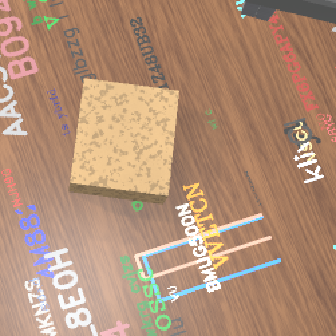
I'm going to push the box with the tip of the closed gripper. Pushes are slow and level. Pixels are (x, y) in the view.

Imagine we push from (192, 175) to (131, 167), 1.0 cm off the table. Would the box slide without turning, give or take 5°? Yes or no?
No
